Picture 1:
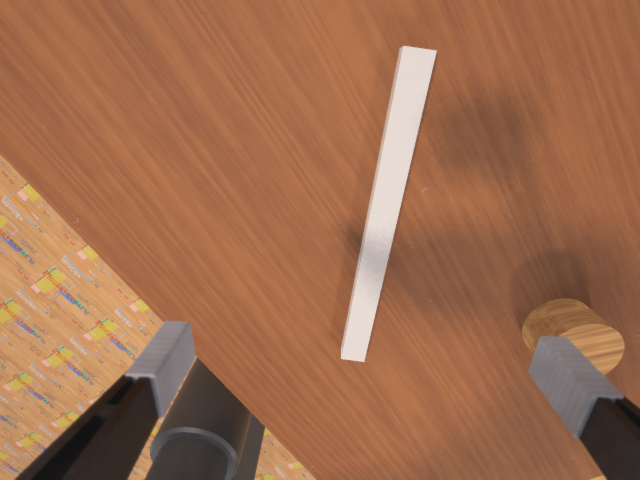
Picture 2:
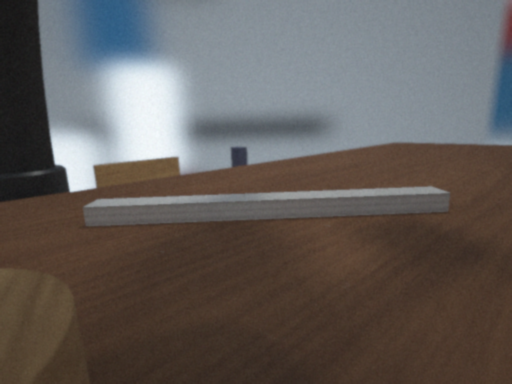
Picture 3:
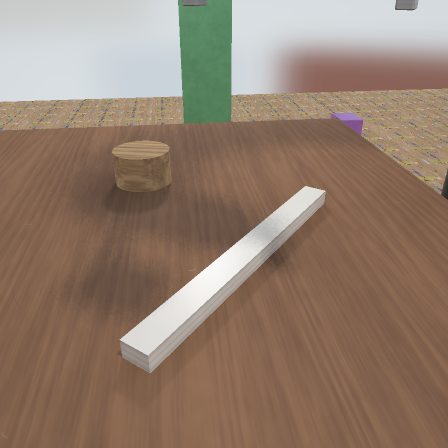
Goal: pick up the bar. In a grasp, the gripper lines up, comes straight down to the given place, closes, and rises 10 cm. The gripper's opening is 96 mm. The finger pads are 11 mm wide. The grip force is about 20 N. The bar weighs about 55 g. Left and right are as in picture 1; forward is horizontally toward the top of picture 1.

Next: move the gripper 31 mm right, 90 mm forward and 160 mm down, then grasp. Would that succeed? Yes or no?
Yes
